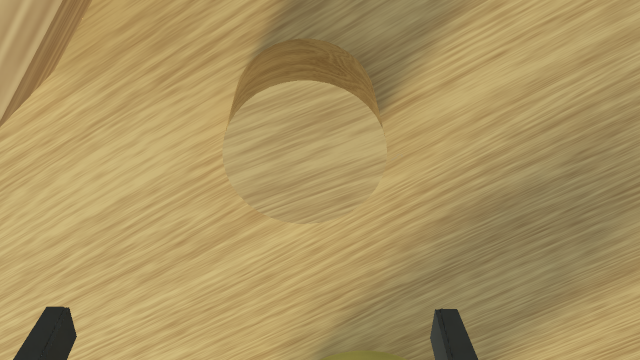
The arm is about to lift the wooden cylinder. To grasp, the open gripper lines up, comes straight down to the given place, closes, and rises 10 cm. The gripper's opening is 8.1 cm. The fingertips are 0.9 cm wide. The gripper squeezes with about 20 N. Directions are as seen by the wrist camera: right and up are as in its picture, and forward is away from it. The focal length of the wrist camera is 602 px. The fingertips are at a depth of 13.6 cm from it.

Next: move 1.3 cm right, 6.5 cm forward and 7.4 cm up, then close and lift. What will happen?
A finger catches its edge, and pushes it aside.

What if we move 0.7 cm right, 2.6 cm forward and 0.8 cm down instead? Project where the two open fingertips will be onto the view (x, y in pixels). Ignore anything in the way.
(139, 330) and (439, 331)
